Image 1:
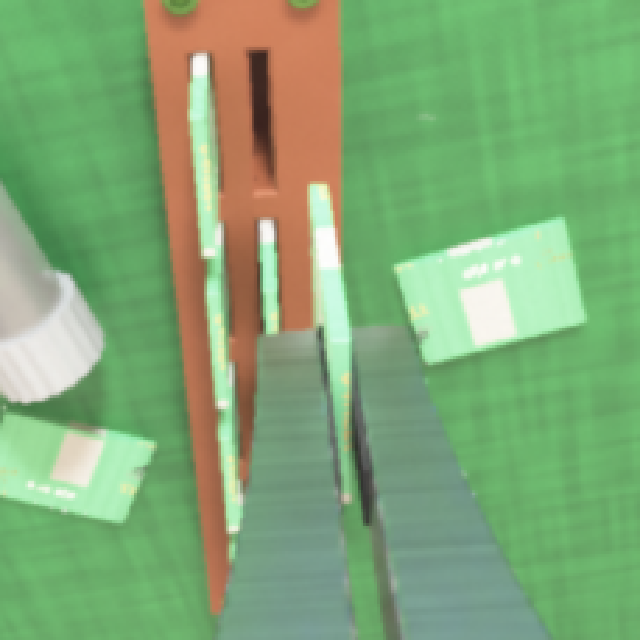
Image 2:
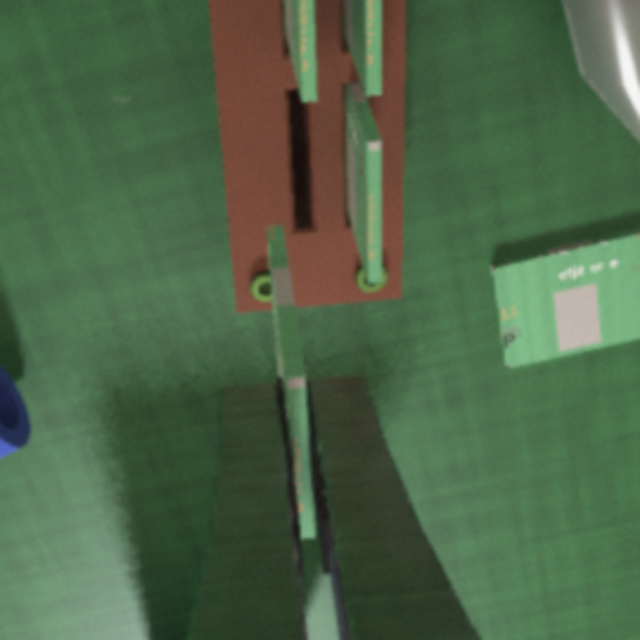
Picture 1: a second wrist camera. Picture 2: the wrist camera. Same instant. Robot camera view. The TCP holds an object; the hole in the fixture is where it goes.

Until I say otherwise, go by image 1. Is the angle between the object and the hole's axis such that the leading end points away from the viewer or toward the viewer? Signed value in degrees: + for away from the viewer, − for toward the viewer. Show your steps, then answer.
If it were straight, the object would be seen about 35° from end-on
It's seen about 34° from end-on
Its back end leans 35 - 34 = 1° toward the viewer, so its leading end points away from the viewer
Final answer: 1
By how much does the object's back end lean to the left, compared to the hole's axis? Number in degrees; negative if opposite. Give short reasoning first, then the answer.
Leading end at (320, 263)
30 mm back along its center line: (340, 414)
If it were straight, that would be at (338, 415)
The difference has a component of 2.7 px to the right
At about 9.05 px/mm, that's 2.7 / 9.05 = 0.3 mm
Its back end leans asin(0.3 / 30) = 1° that way, so its leading end points to the left
Final answer: -1
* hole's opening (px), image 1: (261, 125)
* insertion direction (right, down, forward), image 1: [-0.02, -0.59, 0.80]
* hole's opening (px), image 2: (301, 162)
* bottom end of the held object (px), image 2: (280, 302)
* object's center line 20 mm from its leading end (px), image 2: (292, 395)
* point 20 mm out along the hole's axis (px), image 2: (315, 223)
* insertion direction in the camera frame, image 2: [-0.04, -0.58, 0.81]
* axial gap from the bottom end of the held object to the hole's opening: 40.0 mm
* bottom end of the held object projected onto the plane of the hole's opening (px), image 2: (259, 167)
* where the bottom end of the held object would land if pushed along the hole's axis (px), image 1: (304, 121)
